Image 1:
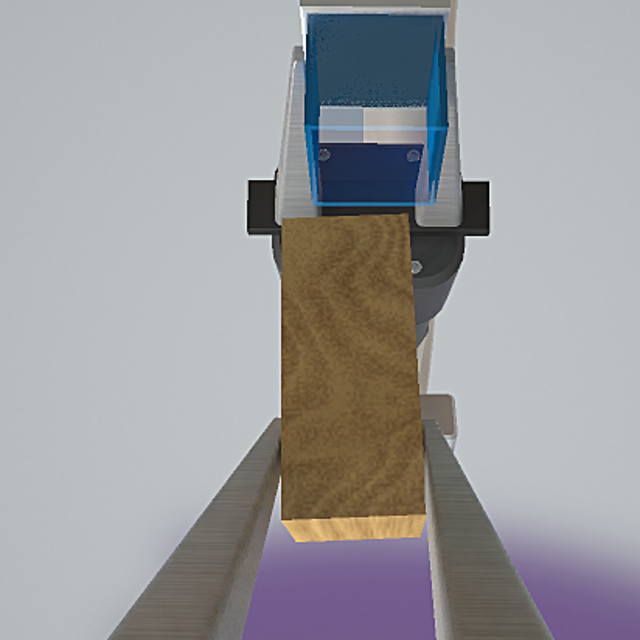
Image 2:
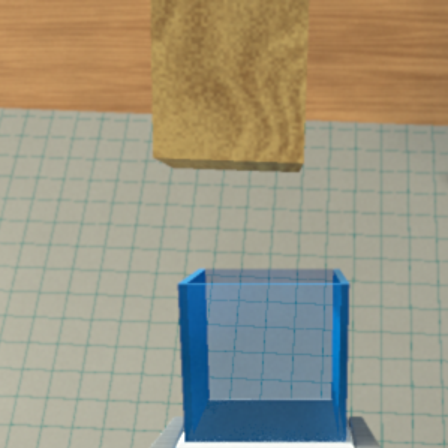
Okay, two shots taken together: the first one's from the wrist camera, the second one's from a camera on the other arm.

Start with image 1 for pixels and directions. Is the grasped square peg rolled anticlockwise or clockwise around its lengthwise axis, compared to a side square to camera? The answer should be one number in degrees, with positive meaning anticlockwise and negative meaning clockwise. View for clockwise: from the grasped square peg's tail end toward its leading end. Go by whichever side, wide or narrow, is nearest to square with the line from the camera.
1

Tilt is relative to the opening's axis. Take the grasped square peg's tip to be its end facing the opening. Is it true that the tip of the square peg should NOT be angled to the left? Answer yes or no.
yes

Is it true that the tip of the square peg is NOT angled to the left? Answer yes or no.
no
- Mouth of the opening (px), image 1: [375, 169]
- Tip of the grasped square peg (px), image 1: [347, 248]
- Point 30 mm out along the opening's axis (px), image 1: [376, 284]
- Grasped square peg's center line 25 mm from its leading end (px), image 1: [350, 350]
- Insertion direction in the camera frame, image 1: [-0.01, -0.95, 0.31]
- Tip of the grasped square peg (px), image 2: [232, 165]
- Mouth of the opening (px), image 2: [266, 275]
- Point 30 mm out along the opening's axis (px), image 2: [265, 116]
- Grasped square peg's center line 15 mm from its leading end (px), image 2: [233, 82]
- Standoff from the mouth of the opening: 21.0 mm
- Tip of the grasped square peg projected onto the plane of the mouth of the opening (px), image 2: [235, 275]
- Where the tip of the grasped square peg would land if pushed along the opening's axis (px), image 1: [348, 169]

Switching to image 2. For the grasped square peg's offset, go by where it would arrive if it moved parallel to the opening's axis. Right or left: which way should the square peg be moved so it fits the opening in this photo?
right
